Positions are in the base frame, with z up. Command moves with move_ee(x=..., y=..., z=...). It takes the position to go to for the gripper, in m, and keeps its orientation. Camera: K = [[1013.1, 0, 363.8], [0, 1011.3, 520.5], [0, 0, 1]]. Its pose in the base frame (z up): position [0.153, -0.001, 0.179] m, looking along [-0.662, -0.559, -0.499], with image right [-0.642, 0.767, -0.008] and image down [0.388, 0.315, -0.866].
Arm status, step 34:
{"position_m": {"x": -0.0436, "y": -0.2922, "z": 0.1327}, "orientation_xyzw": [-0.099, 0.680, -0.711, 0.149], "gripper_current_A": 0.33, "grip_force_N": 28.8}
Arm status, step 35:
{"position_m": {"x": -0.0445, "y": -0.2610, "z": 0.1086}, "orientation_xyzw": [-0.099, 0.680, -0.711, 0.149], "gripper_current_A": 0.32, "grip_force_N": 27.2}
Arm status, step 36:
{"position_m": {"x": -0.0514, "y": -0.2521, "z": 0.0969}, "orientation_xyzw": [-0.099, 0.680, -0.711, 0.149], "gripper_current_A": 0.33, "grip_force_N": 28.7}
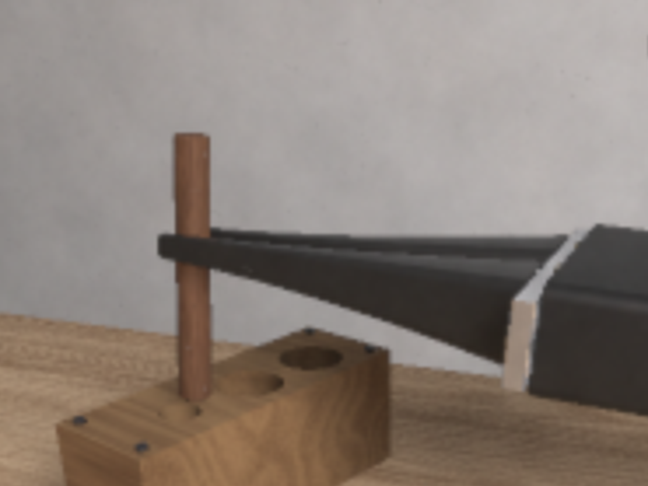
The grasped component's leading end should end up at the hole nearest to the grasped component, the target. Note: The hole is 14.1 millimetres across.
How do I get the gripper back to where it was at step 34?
move_ee(x=-0.0436, y=-0.2922, z=0.1327)

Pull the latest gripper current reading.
0.33 A
